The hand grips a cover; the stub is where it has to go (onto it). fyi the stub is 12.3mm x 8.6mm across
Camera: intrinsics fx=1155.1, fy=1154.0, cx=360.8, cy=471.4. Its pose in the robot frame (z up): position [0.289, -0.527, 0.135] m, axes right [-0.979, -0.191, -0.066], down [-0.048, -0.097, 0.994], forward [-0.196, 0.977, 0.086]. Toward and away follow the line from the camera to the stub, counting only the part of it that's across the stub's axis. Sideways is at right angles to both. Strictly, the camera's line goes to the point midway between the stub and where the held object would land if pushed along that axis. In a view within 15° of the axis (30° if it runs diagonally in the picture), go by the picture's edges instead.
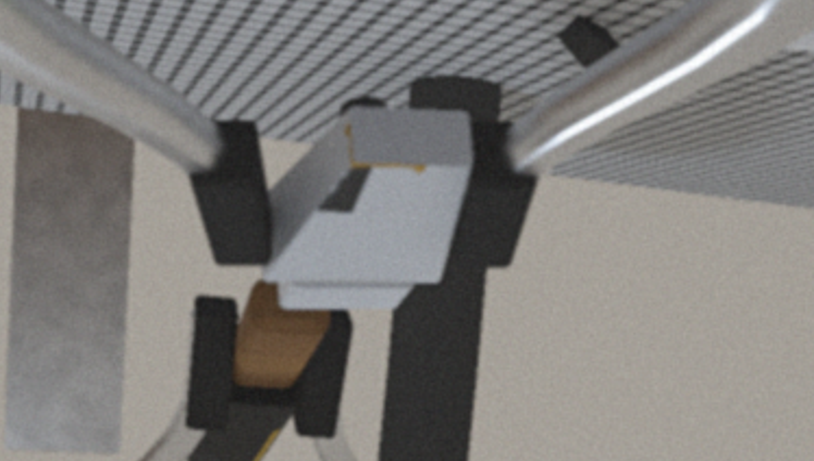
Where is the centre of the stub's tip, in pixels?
(292, 303)
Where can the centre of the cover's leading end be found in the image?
(336, 264)
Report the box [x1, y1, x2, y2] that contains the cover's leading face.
[274, 218, 397, 309]
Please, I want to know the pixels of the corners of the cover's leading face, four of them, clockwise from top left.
(274, 218), (391, 220), (397, 309), (279, 309)
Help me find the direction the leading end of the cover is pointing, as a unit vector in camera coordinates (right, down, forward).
[-0.22, 0.17, 0.96]
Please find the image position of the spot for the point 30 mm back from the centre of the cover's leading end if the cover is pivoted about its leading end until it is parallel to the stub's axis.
(383, 176)
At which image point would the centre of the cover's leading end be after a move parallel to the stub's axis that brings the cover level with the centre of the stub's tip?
(319, 295)
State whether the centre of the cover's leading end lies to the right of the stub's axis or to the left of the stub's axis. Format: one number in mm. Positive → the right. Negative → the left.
3.2
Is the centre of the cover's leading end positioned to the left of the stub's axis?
no
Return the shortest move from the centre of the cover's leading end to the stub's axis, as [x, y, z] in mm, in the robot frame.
[4.2, -0.4, 1.5]
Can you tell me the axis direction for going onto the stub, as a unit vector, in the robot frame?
[0.00, 0.97, 0.26]
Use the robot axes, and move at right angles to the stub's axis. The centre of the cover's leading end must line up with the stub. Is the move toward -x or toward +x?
+x
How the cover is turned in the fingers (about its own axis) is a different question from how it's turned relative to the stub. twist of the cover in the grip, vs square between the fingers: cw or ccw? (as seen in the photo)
ccw
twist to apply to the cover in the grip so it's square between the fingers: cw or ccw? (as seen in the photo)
cw
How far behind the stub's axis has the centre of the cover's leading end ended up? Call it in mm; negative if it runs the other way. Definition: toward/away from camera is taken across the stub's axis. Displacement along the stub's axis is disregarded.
3.1
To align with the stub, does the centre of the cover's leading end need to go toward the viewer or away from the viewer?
toward
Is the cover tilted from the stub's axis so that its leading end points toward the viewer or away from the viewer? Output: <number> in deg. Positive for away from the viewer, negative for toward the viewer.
-1
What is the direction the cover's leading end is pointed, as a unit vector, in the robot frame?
[0.02, 0.96, 0.27]
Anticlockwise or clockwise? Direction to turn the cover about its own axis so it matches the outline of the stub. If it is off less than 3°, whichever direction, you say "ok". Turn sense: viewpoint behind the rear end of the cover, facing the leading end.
clockwise
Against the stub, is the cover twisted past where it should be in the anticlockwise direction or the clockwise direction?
anticlockwise
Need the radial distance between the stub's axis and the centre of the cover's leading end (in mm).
4.4 mm
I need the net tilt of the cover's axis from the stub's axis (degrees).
1°
